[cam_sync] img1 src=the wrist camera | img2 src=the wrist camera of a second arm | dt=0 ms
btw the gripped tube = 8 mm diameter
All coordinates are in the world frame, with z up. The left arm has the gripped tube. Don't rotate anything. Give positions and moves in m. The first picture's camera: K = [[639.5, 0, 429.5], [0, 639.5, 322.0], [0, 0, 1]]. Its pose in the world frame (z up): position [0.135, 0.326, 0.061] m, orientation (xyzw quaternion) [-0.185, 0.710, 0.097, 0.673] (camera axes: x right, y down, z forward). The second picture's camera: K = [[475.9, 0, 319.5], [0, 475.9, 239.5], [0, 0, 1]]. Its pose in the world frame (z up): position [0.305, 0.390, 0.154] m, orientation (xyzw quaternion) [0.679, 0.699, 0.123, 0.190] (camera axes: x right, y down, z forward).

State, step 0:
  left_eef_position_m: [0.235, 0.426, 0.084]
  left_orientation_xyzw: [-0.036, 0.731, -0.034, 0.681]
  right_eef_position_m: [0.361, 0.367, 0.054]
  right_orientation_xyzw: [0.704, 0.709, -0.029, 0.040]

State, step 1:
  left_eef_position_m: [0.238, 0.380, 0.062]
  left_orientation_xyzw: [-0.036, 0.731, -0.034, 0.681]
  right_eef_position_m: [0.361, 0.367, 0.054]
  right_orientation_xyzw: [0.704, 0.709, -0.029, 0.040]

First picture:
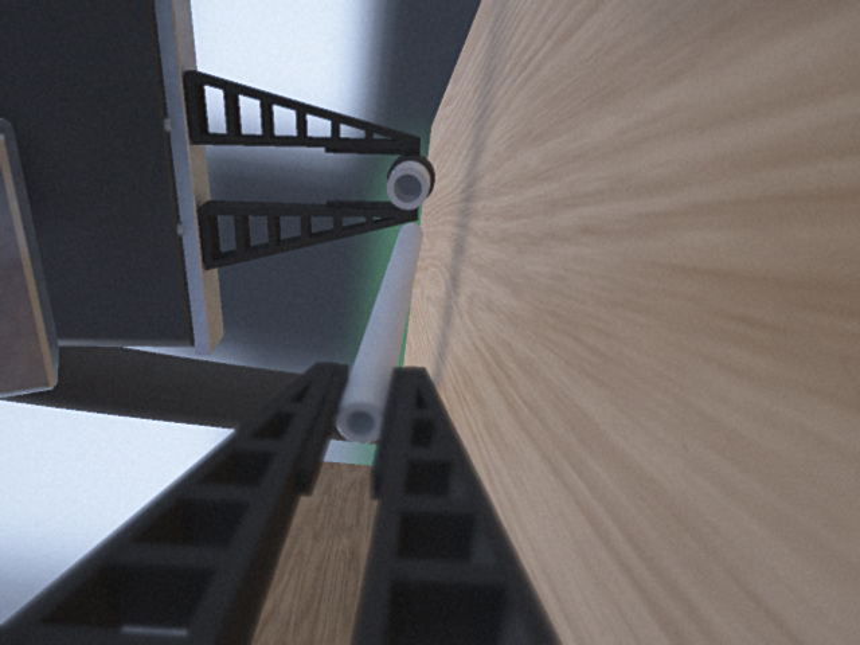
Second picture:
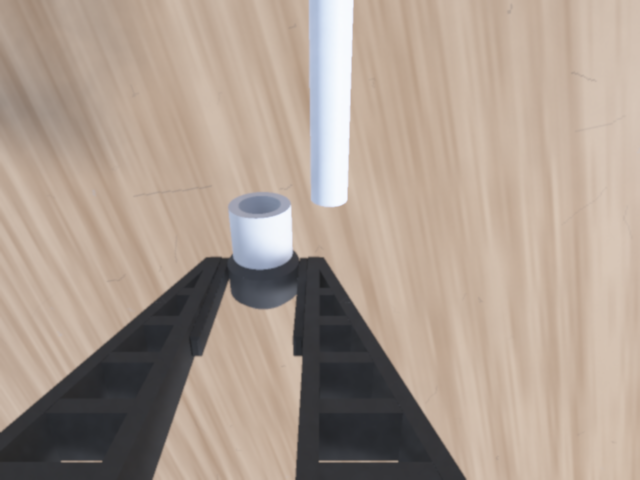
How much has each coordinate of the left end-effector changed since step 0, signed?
[0.003, -0.046, -0.022]

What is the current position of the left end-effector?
[0.238, 0.380, 0.062]
